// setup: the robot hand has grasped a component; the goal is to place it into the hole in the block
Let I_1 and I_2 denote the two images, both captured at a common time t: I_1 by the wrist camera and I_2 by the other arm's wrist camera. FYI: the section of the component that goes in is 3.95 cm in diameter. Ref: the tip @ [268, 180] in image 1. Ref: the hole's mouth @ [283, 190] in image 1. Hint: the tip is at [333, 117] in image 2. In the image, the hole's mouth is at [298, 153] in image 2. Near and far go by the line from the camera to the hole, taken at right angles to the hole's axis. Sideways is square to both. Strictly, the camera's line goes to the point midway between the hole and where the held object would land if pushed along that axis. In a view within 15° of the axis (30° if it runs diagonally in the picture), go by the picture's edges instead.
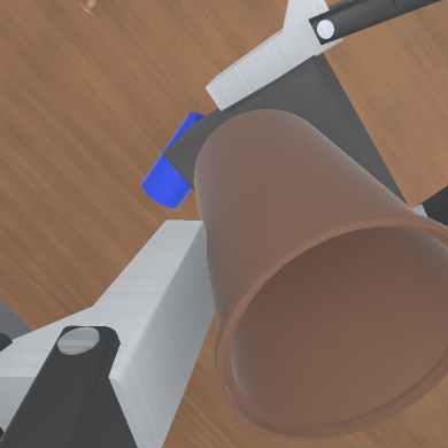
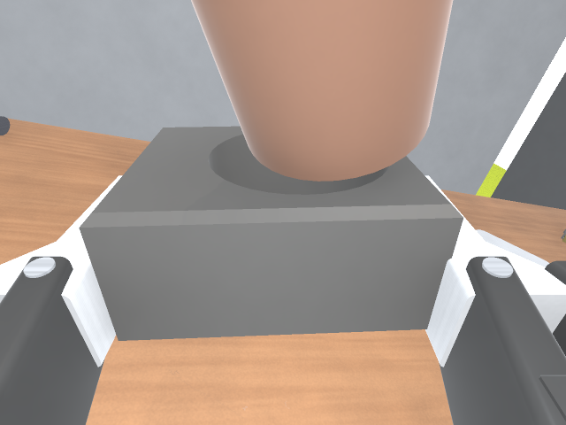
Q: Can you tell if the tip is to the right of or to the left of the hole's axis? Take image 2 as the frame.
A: right
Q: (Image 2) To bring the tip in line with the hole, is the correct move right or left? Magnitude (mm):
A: 7.6 mm left
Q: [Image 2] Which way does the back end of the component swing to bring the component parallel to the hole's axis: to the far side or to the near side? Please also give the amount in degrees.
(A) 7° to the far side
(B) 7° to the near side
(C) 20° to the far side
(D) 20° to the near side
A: C
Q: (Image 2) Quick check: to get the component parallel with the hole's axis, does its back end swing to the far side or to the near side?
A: far side
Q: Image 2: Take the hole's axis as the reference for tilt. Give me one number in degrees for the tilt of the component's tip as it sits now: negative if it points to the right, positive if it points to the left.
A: -9°
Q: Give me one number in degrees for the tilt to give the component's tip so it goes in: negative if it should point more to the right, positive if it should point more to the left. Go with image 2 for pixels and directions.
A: +9°
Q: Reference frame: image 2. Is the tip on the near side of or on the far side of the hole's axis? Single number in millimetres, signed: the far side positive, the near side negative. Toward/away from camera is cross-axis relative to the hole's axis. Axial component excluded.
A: -0.1
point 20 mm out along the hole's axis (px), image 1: [274, 221]
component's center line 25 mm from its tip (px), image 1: [292, 221]
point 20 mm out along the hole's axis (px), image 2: [300, 61]
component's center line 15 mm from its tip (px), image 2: [326, 50]
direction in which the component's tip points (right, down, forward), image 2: [0.19, 0.65, 0.74]
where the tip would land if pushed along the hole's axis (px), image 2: [330, 155]
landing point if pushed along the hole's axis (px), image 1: [272, 168]
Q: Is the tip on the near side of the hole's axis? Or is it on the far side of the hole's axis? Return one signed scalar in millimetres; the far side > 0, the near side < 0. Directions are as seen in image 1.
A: -5.6
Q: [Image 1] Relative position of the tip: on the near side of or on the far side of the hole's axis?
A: near side
